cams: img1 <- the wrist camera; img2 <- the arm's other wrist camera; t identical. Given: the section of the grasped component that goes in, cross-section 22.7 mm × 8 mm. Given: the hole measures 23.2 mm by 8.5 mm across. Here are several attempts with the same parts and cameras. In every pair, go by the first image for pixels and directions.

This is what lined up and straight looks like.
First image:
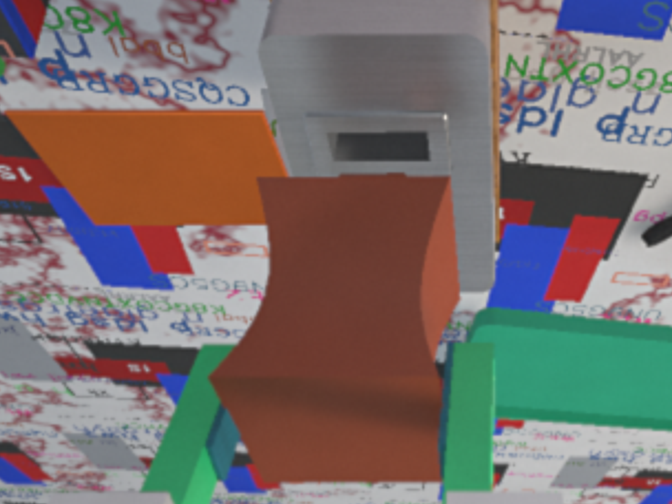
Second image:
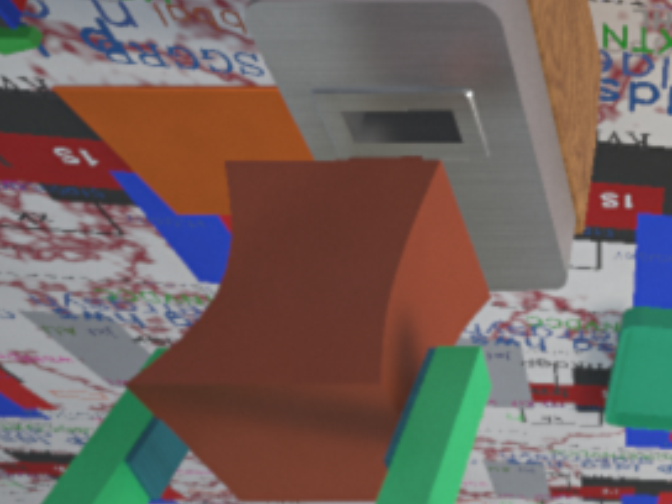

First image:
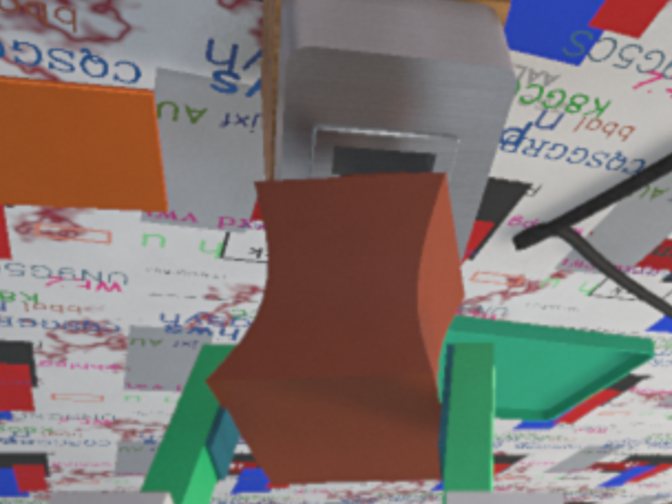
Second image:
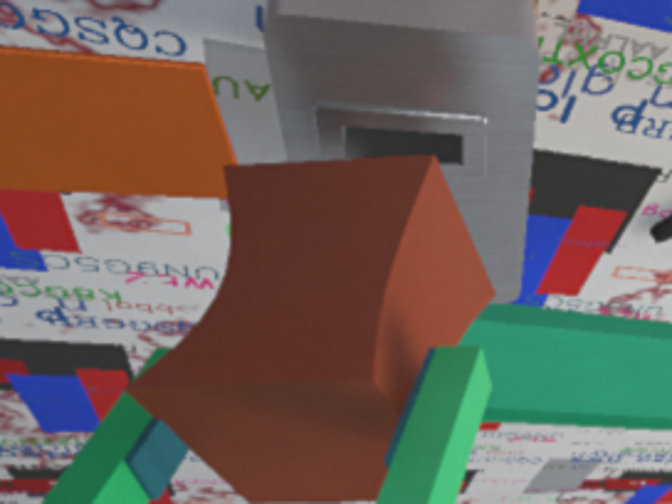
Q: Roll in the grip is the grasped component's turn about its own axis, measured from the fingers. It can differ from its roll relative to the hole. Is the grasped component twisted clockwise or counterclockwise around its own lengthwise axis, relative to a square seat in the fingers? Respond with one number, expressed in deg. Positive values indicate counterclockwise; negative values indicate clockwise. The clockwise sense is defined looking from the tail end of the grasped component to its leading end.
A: 3
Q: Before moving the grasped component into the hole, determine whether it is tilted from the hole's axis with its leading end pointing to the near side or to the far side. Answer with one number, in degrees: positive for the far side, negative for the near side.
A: 3
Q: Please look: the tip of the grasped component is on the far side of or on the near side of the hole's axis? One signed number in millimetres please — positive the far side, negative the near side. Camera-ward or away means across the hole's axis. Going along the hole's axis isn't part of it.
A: 0.1
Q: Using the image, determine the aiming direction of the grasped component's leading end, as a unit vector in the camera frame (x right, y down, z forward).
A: [0.00, -0.84, 0.55]

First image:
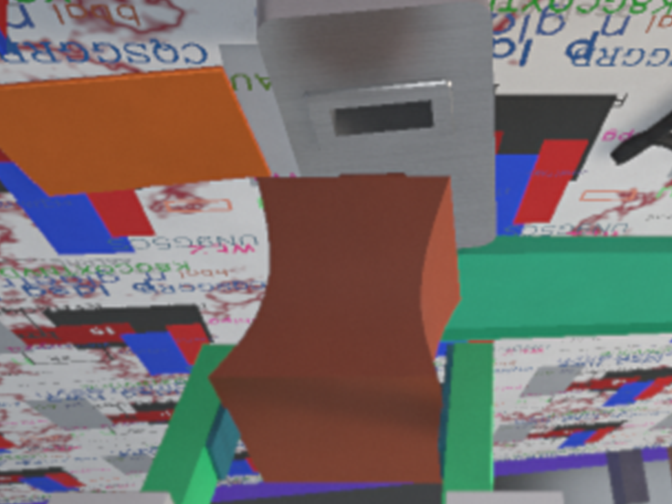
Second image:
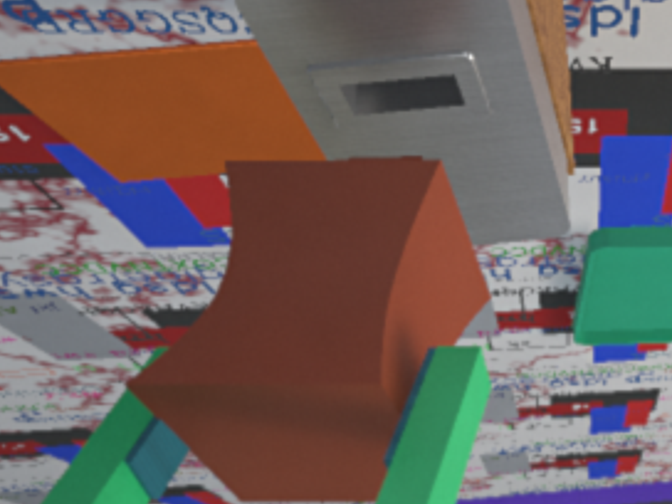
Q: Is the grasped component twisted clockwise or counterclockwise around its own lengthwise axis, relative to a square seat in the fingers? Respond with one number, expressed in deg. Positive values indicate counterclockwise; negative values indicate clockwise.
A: 0
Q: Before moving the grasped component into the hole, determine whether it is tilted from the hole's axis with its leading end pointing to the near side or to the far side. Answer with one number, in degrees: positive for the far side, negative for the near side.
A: 7
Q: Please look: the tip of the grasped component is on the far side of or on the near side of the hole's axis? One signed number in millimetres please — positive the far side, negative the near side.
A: 3.7
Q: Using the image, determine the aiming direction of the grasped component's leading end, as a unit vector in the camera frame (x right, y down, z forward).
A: [0.00, -0.84, 0.55]

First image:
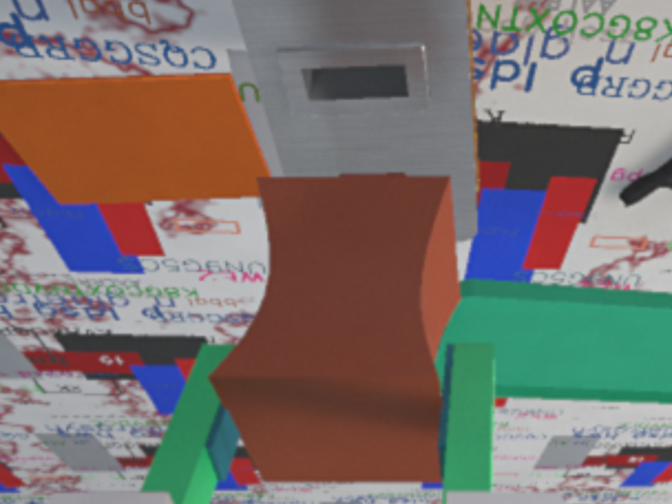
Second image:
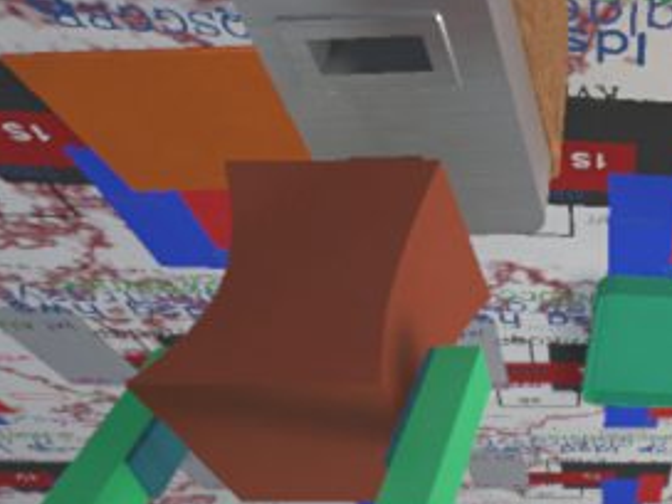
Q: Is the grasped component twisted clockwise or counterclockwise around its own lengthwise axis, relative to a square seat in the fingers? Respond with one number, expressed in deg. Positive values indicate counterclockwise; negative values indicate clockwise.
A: 0
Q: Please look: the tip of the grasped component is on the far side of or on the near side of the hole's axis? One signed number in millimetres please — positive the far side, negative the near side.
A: 10.6
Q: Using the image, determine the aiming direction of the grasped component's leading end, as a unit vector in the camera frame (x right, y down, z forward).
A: [0.00, -0.84, 0.55]

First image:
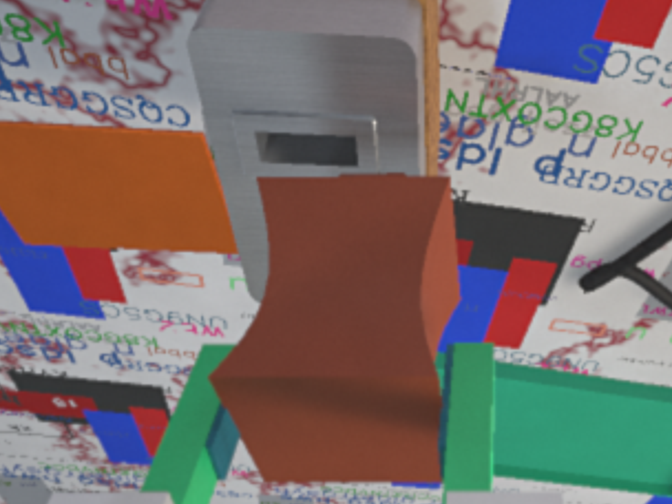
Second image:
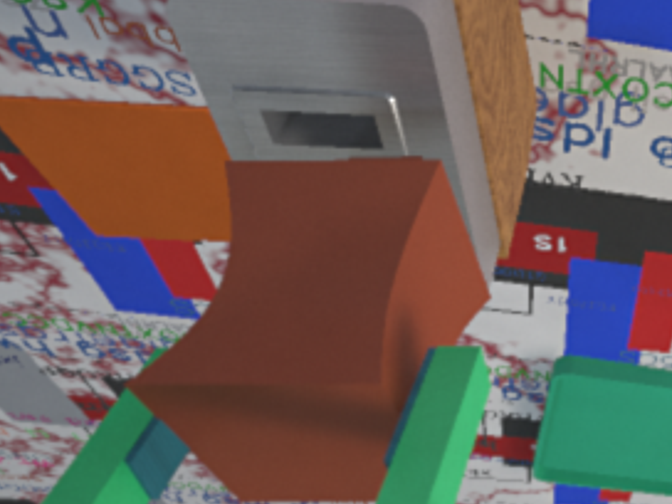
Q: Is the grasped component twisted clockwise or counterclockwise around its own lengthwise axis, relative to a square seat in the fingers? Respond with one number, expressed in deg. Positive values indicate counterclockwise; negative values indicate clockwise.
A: 0
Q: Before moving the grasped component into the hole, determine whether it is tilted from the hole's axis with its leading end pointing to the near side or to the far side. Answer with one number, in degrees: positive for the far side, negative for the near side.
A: -5
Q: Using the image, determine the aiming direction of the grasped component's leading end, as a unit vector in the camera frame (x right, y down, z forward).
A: [0.00, -0.84, 0.55]
